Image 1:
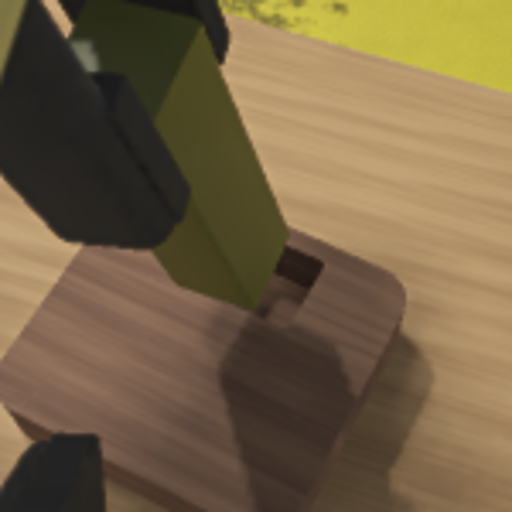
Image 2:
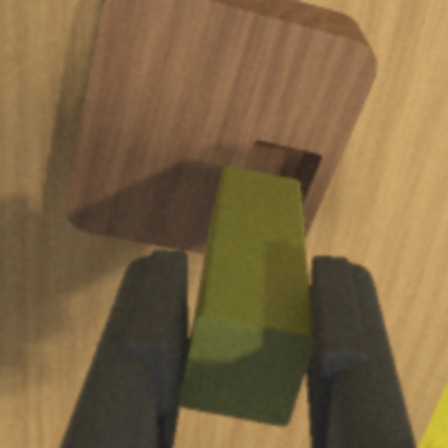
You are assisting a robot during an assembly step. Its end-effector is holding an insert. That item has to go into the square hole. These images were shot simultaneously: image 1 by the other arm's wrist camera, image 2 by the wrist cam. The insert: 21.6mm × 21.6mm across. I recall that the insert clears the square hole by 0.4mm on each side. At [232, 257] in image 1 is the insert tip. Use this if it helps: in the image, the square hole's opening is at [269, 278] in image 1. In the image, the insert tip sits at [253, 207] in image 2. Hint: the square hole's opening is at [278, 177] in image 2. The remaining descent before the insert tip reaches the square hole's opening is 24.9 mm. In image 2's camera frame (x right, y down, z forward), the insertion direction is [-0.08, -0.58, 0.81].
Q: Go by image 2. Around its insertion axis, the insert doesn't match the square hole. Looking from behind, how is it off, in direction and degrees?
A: Counter-clockwise by 4°
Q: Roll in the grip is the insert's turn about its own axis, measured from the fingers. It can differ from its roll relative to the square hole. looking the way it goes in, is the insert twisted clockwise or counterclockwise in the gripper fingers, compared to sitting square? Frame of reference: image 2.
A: clockwise
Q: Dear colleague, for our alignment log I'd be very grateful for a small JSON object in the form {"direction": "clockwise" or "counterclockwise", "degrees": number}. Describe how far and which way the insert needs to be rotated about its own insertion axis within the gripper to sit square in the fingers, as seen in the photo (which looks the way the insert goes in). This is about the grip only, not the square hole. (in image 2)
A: {"direction": "counterclockwise", "degrees": 11}
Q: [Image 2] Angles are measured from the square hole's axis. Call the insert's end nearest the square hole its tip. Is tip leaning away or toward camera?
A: away
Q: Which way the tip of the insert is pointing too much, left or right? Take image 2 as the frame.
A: It points too much to the right.
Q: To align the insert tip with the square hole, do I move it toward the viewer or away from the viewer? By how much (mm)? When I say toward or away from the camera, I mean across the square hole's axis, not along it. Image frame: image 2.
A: Away, 7.9 mm
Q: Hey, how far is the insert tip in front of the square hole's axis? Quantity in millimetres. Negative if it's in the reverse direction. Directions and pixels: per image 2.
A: 7.9
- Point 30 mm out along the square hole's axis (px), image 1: [267, 214]
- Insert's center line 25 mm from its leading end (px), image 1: [202, 205]
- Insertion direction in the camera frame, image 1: [-0.03, 0.39, 0.92]
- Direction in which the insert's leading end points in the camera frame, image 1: [0.17, 0.31, 0.93]
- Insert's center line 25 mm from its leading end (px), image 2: [251, 250]
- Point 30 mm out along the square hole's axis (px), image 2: [290, 235]
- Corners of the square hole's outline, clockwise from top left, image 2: [254, 139], [324, 154], [299, 212], [233, 198]
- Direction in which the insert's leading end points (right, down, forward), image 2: [0.03, -0.42, 0.91]
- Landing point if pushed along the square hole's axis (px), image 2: [246, 160]
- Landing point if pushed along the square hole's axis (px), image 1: [237, 307]
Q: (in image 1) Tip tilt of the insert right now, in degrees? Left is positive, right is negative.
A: -12°
